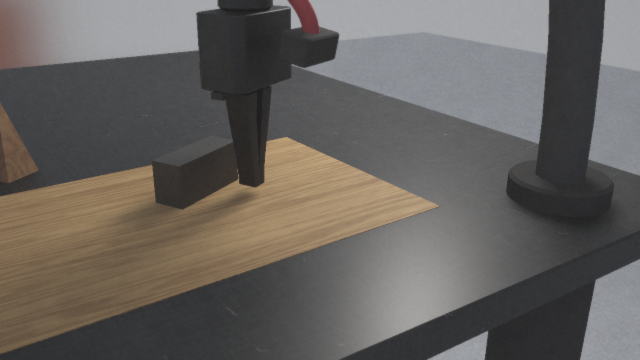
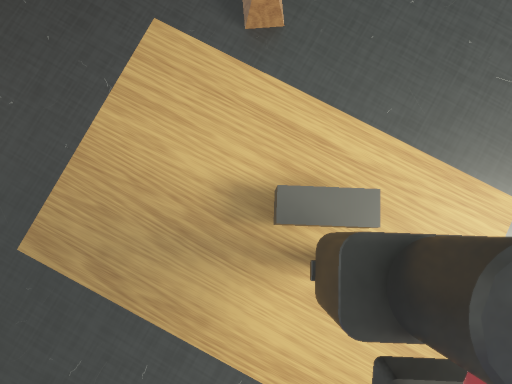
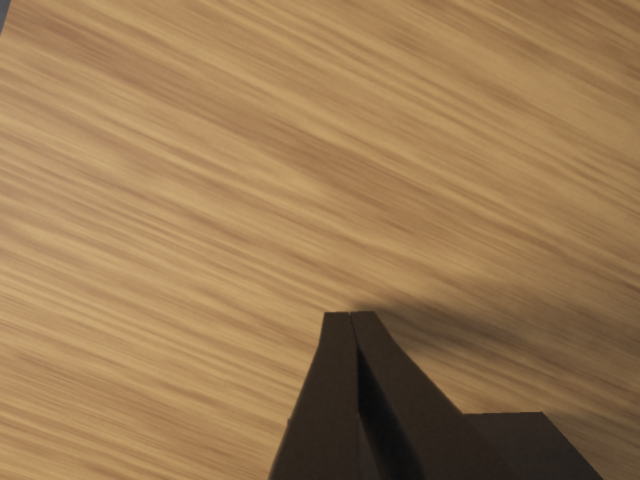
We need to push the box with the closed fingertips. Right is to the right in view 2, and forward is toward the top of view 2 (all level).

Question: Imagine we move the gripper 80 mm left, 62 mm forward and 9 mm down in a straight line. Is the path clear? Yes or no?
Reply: No
